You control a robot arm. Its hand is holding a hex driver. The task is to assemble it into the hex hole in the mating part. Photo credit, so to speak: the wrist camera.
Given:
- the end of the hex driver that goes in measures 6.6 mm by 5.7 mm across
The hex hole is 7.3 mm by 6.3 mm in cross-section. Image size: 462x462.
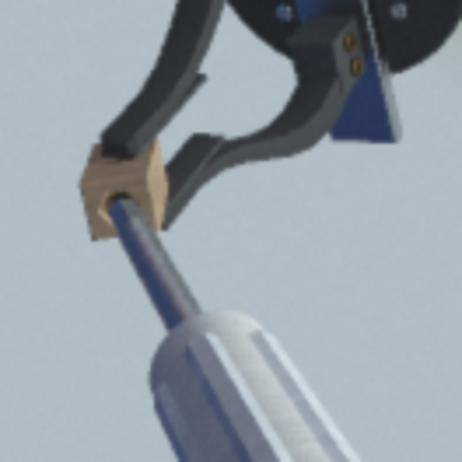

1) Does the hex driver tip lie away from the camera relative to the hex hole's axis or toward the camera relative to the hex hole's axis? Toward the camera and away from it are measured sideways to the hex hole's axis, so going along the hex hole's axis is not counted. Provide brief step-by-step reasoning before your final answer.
Leading end at [123, 212], hex hole at [119, 208]
Gap along the axis ≈ 10.7 mm
Pushed straight in, it lands at [129, 190]
Its miss has a component of 19.8 px toward the camera
Scale that way ≈ 4.46 px/mm
Offset = 19.8 / 4.46 = 4.4 mm
Answer: toward

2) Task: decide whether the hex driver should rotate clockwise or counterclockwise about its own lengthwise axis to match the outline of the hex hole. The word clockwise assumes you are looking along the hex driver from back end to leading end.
counterclockwise

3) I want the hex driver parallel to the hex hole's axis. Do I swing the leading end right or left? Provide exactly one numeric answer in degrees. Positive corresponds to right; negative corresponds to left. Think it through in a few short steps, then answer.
Leading end at [123, 212]
50 mm back along its center line: [192, 334]
If it were straight, that would be at [86, 348]
The difference has a component of 98.3 px right
At about 6.41 px/mm, that's 98.3 / 6.41 = 15.3 mm
Its back end leans asin(15.3 / 50) = 18° that way, so its leading end points left
Answer: +18

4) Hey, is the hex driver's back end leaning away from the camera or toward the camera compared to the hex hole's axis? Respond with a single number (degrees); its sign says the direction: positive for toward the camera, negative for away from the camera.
+6

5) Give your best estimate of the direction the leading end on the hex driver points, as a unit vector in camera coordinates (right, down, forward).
[-0.34, -0.29, 0.89]

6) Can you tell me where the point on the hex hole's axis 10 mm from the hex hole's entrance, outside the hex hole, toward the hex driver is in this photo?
[113, 229]
